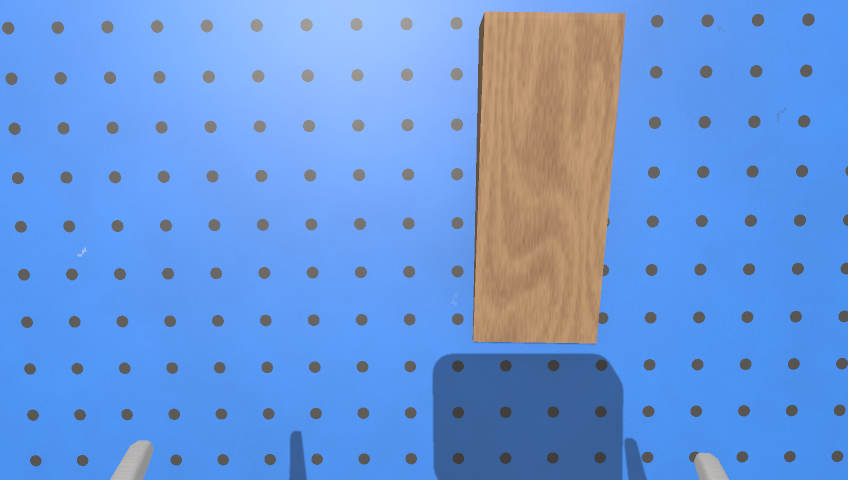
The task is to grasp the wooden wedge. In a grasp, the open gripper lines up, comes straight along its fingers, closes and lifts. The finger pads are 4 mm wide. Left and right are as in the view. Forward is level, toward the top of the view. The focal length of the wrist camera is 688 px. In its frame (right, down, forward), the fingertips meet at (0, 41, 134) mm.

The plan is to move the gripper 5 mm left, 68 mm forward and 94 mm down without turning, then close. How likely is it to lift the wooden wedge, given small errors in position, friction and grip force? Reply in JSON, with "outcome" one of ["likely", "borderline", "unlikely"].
{"outcome": "unlikely"}
